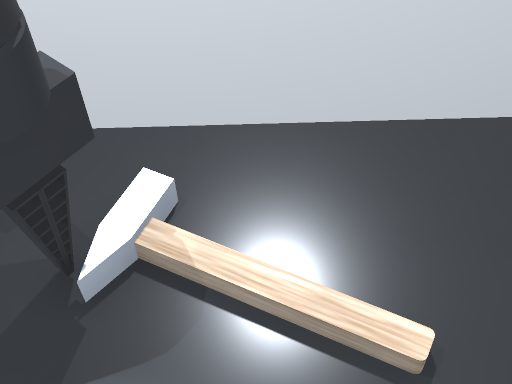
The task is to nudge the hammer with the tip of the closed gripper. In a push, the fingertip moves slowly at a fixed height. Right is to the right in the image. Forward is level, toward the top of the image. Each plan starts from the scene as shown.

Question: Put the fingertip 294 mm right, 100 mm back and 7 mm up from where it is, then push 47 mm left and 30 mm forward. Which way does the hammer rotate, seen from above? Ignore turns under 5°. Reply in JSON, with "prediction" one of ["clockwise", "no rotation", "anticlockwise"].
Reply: {"prediction": "no rotation"}

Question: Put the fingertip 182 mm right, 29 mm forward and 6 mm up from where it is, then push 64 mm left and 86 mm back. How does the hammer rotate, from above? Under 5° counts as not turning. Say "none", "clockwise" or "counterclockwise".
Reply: clockwise

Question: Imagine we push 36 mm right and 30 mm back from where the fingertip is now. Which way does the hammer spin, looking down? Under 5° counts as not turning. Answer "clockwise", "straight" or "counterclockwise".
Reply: counterclockwise
